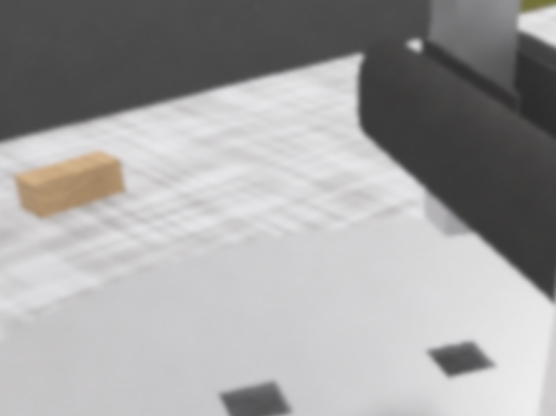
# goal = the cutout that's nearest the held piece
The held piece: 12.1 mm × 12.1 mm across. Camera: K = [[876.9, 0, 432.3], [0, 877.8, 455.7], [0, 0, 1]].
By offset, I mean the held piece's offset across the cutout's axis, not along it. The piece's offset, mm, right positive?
-2 mm

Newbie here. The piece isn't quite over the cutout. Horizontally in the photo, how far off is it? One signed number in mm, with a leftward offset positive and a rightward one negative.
+2 mm

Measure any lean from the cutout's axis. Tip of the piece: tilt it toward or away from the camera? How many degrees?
Away, 3°

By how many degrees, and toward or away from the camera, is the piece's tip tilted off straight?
3 degrees, toward the camera.

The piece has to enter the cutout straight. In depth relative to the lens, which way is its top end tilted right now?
Away from the lens

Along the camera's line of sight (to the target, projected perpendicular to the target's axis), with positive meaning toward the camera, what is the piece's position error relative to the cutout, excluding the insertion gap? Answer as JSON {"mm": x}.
{"mm": -4}
